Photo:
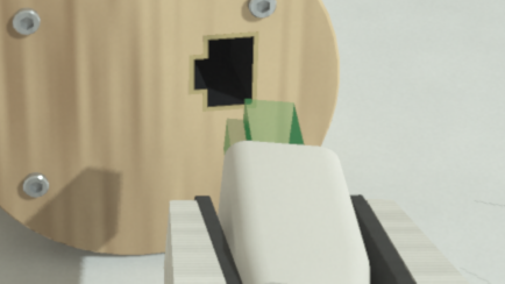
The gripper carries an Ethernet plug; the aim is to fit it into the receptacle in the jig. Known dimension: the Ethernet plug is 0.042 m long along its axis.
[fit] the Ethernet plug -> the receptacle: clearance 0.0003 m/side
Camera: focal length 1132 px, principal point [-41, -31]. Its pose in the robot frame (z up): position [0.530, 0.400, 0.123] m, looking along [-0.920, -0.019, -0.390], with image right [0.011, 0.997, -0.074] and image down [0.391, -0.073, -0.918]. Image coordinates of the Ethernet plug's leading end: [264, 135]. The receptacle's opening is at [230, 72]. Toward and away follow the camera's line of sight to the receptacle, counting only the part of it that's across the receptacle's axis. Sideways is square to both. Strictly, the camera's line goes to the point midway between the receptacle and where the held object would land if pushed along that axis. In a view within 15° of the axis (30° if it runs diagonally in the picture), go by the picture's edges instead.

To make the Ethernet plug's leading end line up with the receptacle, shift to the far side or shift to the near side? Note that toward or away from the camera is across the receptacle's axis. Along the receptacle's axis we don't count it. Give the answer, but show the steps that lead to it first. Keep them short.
Tip at [264, 135], receptacle at [230, 72]
Gap along the axis ≈ 21.2 mm
Pushed straight in, it lands at [230, 65]
Its miss has a component of 6.3 px to the near side
Scale that way ≈ 5.51 px/mm
Offset = 6.3 / 5.51 = 1.1 mm
Answer: far side
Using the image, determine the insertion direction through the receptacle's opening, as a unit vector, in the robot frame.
[-1.00, 0.00, 0.00]
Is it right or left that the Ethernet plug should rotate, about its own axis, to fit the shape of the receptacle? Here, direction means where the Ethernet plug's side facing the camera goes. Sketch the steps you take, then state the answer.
Across its tip, its midline runs from [232, 133] to [297, 138]
Matched to the receptacle, that would run from [232, 135] to [297, 136]
So it's rolled about 4° right
Answer: left
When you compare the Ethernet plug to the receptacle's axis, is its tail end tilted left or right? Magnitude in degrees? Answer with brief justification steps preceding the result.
Tip at [264, 135]
30 mm back along its center line: [289, 269]
If it were straight, that would be at [332, 271]
The difference has a component of 37.3 px left
At about 8.73 px/mm, that's 37.3 / 8.73 = 4.3 mm
Its tail end leans asin(4.3 / 30) = 8° that way, so its tip points right
Answer: left, 8 degrees
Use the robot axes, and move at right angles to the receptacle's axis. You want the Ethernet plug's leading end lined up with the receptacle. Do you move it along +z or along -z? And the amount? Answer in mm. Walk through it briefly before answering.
Move right ≈ -0.5 mm, along [0.00, 0.92, 0.40]
Move to the far side ≈ 1.1 mm, along [0.00, 0.40, -0.92]
z: -0.5 × 0.4 + 1.1 × -0.92 = -1.2 mm
Answer: -z, 1.2 mm
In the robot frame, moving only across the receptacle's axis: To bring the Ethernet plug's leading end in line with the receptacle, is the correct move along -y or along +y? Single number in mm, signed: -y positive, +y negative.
0.0
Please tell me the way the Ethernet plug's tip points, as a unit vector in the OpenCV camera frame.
[0.15, -0.39, 0.91]
